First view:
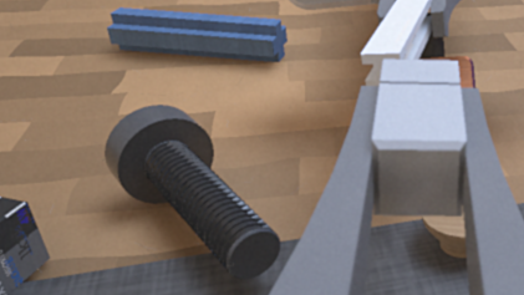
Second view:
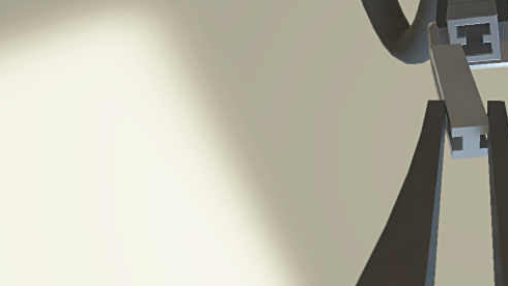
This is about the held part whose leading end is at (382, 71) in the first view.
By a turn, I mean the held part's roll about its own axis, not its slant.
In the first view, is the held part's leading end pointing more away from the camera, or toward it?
toward
